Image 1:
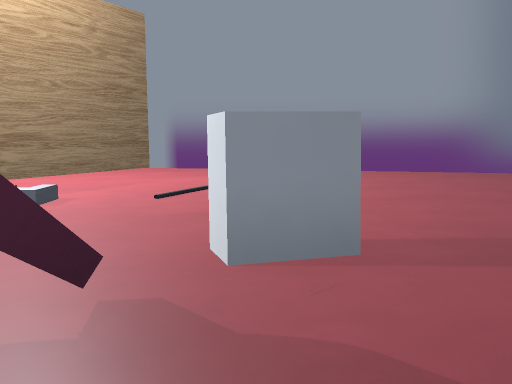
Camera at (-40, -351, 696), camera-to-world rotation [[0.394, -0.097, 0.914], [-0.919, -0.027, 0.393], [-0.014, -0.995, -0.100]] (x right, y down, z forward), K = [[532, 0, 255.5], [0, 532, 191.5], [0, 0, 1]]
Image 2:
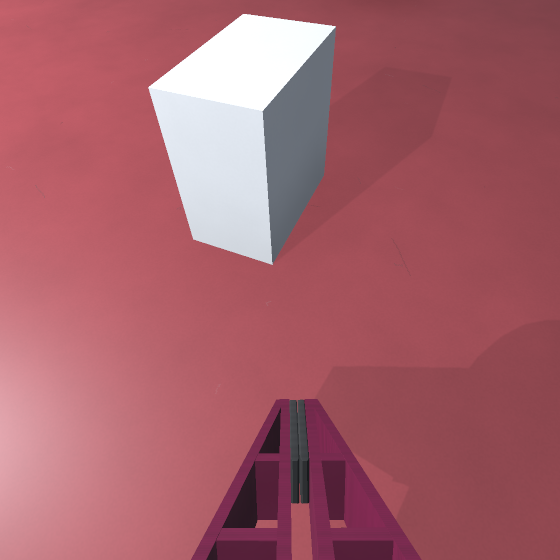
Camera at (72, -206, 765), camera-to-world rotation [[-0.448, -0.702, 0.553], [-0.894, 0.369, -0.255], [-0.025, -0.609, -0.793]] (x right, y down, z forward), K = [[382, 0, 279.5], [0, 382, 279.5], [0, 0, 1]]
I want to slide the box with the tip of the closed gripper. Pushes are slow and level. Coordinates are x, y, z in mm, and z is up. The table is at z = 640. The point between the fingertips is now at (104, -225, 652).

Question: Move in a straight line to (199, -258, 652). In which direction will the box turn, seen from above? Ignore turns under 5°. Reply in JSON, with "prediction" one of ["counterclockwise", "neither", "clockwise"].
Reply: {"prediction": "neither"}

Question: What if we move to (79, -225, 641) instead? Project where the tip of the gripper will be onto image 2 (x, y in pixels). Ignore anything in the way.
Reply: (337, 508)

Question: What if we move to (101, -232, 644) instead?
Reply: (322, 420)

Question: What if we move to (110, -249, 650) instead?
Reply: (355, 364)
